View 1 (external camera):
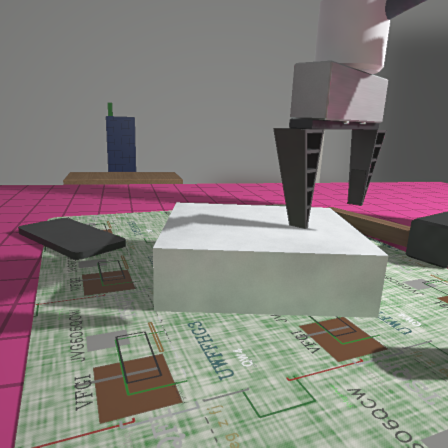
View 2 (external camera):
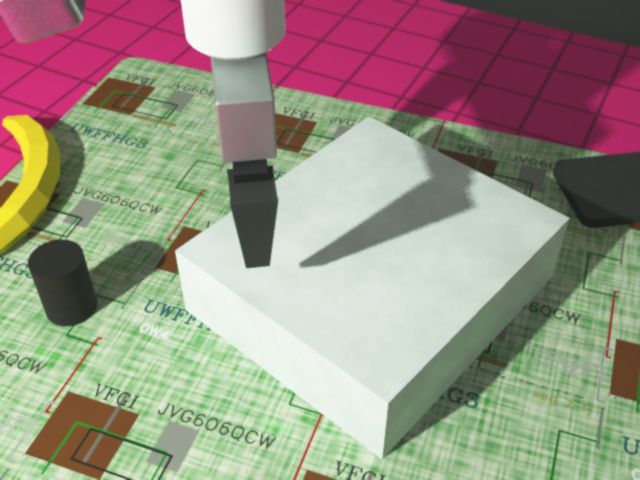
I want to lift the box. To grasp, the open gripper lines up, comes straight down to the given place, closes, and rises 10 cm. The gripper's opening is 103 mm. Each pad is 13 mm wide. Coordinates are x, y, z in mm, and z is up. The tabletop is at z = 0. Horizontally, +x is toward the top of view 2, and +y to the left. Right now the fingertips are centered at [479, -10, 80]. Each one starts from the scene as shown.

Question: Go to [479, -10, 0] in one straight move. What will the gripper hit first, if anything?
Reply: The box

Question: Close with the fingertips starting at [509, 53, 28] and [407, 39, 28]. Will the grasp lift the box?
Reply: No

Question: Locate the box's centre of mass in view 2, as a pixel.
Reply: [374, 264]
